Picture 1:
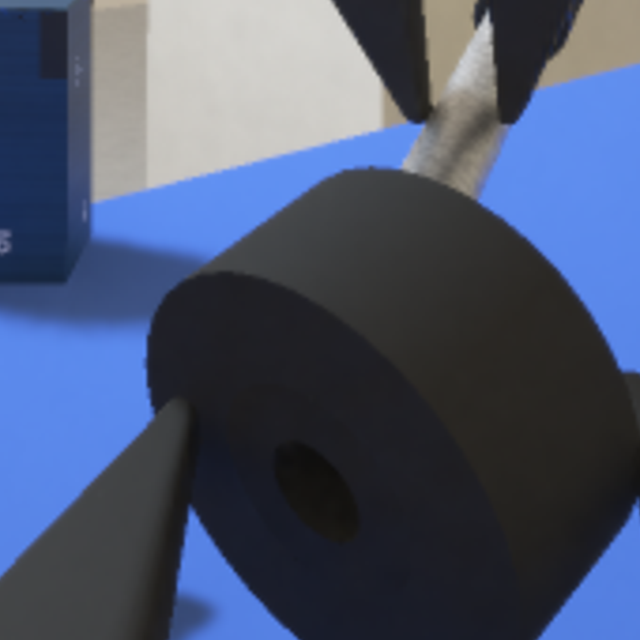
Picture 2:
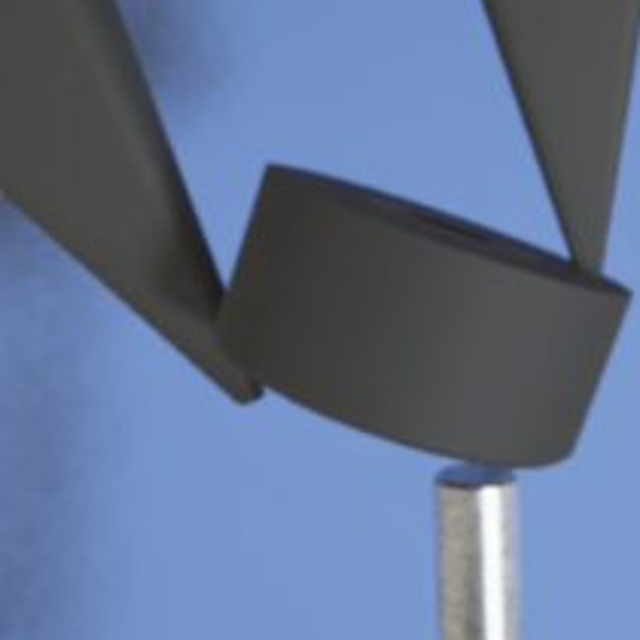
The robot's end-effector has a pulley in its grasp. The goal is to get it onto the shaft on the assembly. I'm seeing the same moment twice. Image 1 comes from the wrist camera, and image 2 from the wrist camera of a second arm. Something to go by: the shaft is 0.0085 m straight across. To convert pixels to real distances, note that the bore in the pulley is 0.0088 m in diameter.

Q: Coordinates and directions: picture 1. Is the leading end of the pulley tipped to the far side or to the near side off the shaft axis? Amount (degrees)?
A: Near side, 9°
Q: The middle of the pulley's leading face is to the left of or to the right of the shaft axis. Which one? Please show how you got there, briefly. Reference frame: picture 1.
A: Leading end at (450, 361), shaft at (390, 283)
Gap along the axis ≈ 8.0 mm
Pushed straight on, it lands at (474, 303)
Its miss has a component of 84.6 px right
Scale that way ≈ 11.21 px/mm
Offset = 84.6 / 11.21 = 7.5 mm
Answer: Right
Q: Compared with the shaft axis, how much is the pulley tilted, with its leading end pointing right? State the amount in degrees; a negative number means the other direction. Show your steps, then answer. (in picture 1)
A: Leading end at (450, 361)
10 mm back along its center line: (375, 433)
If it were straight, that would be at (416, 446)
The difference has a component of 42.0 px left
At about 12.91 px/mm, that's 42.0 / 12.91 = 3.3 mm
Its back end leans asin(3.3 / 10) = 19° that way, so its leading end points right
Answer: 19
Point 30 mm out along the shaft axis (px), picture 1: (263, 536)
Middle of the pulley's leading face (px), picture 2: (395, 391)
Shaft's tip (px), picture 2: (474, 472)
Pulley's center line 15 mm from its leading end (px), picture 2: (444, 249)
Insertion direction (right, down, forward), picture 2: [0.03, 0.99, 0.16]
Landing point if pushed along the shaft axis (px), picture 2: (398, 469)
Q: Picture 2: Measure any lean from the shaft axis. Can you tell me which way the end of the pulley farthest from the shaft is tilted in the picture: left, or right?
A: Right
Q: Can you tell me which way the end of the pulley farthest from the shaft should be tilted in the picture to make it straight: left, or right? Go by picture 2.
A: Left
